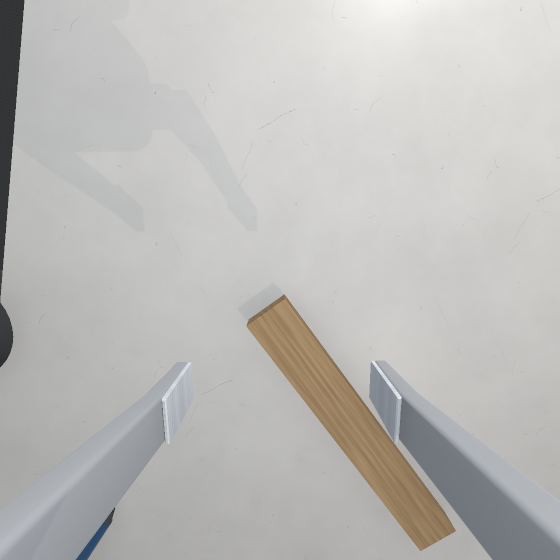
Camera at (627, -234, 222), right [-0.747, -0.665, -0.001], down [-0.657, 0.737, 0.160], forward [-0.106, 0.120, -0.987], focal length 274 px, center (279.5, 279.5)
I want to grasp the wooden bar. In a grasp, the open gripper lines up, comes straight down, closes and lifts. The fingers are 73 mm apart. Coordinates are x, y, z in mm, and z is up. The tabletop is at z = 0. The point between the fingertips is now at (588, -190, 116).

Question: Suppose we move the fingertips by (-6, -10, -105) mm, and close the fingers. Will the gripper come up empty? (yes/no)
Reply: yes
